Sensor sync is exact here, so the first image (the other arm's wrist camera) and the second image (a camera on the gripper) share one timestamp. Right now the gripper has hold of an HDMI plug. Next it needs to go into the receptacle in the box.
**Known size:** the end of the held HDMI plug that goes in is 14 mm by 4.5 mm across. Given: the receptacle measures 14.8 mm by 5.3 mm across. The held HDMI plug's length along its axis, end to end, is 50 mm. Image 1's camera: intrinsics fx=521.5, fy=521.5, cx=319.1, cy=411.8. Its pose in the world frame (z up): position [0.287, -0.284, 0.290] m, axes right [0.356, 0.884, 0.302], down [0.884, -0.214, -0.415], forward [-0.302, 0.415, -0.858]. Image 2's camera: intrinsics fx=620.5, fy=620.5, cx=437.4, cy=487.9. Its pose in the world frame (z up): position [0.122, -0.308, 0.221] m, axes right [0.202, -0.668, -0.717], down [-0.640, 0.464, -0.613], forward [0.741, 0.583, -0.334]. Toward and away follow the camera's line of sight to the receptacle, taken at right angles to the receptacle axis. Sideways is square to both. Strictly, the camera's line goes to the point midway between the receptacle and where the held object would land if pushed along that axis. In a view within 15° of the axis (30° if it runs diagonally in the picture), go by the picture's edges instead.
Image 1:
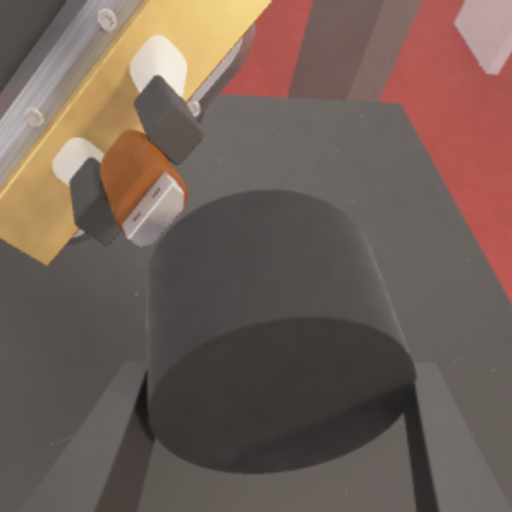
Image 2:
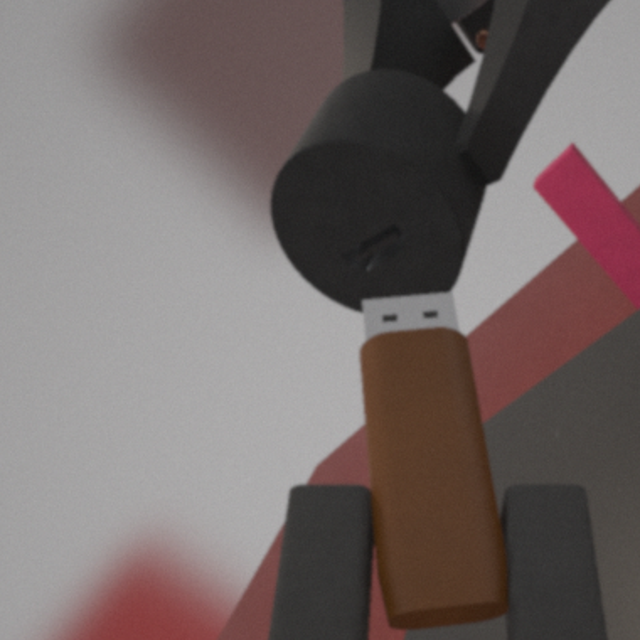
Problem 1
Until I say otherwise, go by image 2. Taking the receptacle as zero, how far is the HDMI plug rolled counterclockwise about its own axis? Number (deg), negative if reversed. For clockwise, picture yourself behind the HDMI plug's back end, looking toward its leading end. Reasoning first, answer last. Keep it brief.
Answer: Across its leading end, its midline runs from (363, 309) to (452, 301)
Matched to the receptacle, that would run from (375, 327) to (443, 281)
So it's rolled about 38° clockwise
So: -38
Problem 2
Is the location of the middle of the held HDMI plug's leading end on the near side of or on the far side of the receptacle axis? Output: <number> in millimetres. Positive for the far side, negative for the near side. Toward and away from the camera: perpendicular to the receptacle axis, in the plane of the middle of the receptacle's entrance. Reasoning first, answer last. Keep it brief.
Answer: Image 2: leading end at (408, 305), receptacle at (375, 250)
Image 1: leading end at (159, 219), receptacle at (263, 301)
Let g be the gap along the axis, d the offset away from image 2's camera, and s the offset to the right in image 2
s ≈ 8.7 mm
In image 2 it looks 5.1 mm out along the axis: 0.65 g + 0.76 d - 0.04 s = 5.1
In image 1 it looks 18.9 mm out along the axis: 0.71 g - 0.41 d - 0.58 s = 18.9
Solving: g = 25.3 mm, d = -14.5 mm
So: -14.5
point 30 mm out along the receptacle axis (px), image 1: (243, 197)
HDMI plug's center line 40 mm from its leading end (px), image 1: (132, 168)
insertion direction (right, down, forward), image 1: [0.19, 0.82, -0.53]
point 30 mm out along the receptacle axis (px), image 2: (327, 360)
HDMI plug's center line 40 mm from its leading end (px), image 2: (438, 541)
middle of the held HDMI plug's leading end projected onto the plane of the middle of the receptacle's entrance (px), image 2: (442, 210)
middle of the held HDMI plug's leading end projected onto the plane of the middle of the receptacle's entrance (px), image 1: (163, 312)
